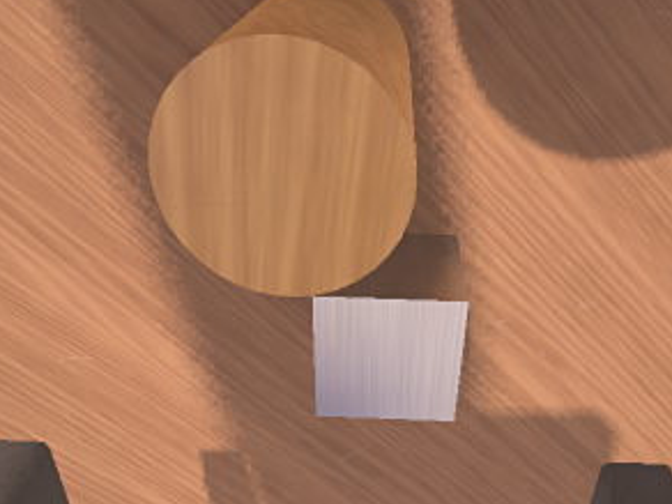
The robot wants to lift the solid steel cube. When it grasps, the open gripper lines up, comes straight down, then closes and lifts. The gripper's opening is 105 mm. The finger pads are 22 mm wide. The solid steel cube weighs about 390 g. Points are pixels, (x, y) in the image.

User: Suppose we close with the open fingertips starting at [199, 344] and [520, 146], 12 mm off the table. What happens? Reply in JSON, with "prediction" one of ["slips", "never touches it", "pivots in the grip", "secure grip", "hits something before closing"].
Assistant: {"prediction": "slips"}
